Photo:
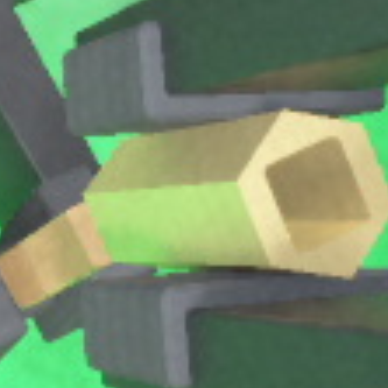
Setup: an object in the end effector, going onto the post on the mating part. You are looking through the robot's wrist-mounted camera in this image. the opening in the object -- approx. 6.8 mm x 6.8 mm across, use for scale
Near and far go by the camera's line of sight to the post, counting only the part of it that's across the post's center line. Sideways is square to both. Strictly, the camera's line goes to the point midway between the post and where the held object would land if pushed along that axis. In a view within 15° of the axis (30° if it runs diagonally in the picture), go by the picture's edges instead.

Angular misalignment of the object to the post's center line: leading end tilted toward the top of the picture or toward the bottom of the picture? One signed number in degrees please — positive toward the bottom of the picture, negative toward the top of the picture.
-13
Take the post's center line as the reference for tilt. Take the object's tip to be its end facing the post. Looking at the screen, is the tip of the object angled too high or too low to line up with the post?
Too high
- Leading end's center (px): (146, 204)
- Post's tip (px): (106, 227)
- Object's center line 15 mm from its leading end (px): (237, 199)
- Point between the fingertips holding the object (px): (181, 201)
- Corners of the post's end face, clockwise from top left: (65, 210), (117, 187), (148, 244), (95, 269)
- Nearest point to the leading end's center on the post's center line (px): (147, 203)
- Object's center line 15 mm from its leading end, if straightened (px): (229, 154)
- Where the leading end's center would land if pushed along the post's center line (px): (105, 228)
